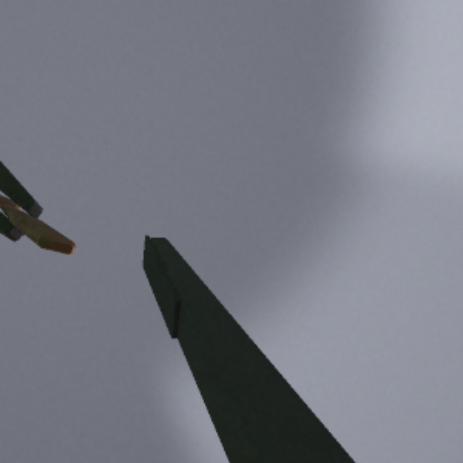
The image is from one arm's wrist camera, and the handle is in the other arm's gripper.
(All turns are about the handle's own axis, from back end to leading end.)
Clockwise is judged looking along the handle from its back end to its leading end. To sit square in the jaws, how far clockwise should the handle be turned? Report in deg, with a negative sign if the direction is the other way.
-26
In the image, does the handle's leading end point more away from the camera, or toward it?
toward
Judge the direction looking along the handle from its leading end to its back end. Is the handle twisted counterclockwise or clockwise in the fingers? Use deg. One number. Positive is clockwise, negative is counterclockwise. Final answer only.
-26
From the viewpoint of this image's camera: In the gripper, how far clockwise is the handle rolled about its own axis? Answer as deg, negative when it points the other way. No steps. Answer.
-26
